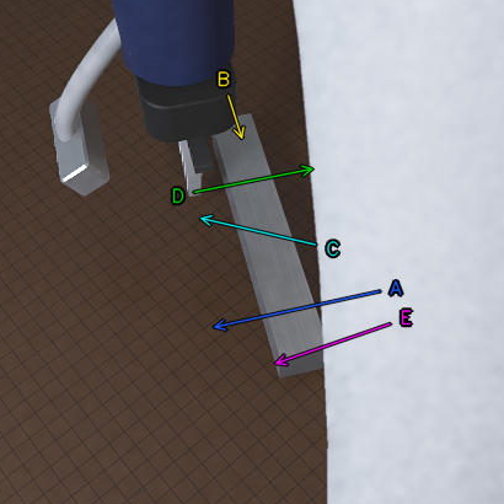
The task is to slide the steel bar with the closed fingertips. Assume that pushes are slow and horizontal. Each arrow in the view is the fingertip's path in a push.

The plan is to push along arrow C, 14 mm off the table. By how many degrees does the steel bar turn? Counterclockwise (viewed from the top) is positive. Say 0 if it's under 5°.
0
